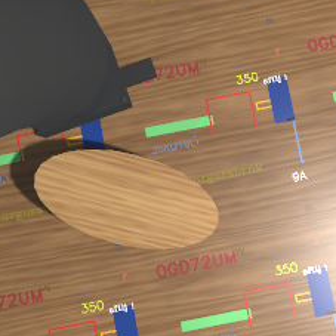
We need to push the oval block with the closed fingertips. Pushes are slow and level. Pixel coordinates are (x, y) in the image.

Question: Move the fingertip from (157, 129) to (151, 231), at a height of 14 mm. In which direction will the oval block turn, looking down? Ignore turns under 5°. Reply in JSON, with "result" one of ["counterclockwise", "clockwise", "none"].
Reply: {"result": "clockwise"}
